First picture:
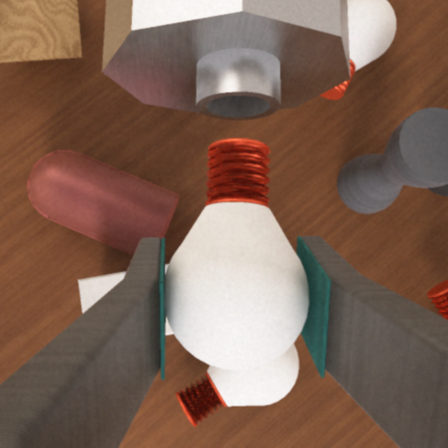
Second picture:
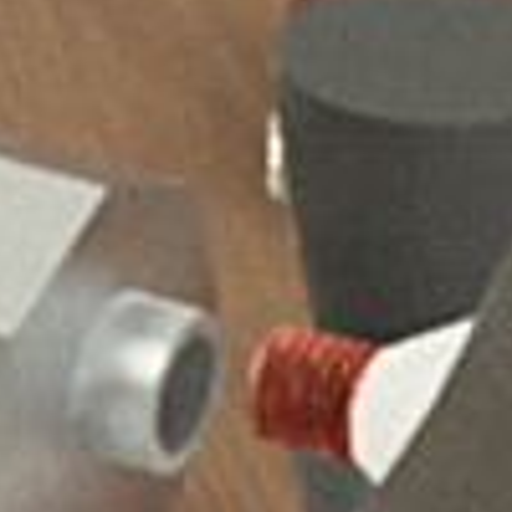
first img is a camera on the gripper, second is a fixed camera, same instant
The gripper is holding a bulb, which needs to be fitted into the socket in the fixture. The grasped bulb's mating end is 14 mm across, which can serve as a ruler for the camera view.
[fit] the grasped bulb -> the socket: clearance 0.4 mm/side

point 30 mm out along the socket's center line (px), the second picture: (416, 462)
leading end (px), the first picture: (238, 148)
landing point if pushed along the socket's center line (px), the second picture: (185, 356)
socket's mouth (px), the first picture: (237, 107)
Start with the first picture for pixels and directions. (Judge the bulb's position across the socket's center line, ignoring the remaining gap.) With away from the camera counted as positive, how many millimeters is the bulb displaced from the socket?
-5.3 mm
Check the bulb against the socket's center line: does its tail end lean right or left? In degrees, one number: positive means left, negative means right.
1
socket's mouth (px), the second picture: (185, 393)
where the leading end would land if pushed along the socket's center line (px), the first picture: (238, 98)
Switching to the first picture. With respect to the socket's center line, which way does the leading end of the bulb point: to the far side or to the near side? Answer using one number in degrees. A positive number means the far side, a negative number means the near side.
4
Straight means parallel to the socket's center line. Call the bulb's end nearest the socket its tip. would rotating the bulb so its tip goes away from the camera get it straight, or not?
no
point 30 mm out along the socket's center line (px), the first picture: (237, 234)
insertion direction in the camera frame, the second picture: [-0.90, -0.25, 0.35]
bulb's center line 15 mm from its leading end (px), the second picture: (388, 410)
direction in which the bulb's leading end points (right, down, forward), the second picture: [-0.89, -0.20, 0.40]
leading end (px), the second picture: (273, 382)
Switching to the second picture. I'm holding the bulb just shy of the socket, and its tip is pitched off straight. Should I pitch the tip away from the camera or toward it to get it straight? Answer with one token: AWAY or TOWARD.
TOWARD
